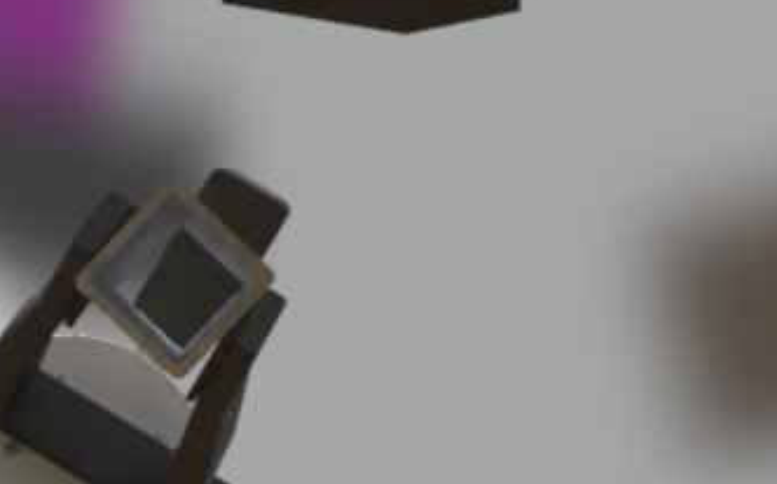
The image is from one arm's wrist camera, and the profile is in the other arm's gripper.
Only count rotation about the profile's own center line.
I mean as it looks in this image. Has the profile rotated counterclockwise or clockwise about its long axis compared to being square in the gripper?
Clockwise
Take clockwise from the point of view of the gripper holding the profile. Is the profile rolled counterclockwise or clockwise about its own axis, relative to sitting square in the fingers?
Counterclockwise
